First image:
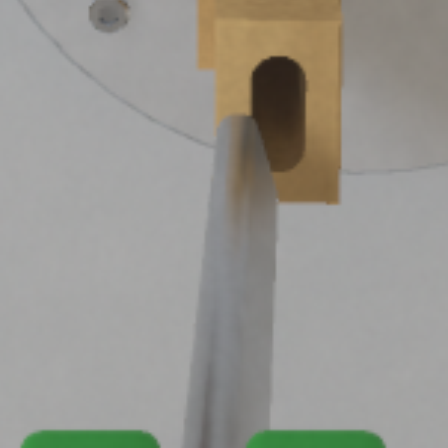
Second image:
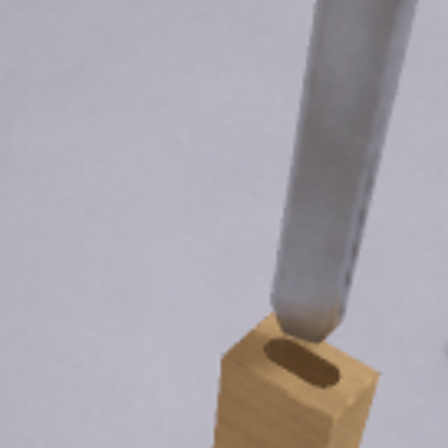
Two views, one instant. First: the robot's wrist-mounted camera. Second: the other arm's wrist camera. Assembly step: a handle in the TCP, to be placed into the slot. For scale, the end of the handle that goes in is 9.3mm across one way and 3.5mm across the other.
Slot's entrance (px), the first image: (278, 114)
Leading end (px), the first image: (248, 144)
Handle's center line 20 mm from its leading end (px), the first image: (240, 259)
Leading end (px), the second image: (302, 333)
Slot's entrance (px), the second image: (301, 362)
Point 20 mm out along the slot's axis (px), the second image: (327, 231)
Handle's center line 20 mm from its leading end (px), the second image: (329, 194)
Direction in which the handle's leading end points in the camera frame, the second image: [-0.11, 0.65, 0.75]
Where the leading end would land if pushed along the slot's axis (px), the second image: (300, 344)
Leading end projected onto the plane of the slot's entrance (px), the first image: (248, 136)

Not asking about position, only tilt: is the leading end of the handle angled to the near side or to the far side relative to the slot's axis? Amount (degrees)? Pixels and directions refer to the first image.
1 deg to the near side

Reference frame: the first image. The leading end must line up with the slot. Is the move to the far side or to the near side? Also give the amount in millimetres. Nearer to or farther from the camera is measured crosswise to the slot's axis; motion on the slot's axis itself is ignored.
2 mm to the near side

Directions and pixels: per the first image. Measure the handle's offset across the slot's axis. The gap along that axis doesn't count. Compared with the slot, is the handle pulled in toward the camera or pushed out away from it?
Pushed out

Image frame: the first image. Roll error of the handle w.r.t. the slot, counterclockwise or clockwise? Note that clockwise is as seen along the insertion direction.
Counterclockwise

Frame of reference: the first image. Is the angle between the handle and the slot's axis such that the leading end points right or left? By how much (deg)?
2 deg right

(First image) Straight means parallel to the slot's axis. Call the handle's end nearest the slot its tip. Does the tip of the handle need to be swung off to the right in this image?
No.

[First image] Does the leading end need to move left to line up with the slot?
No

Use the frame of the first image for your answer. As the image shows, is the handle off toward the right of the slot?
No

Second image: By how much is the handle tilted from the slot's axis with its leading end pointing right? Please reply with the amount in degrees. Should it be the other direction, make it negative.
0

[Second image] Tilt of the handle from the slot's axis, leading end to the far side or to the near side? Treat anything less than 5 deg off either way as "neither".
neither

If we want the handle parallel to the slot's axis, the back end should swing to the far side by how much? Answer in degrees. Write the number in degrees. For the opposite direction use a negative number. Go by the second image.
-2
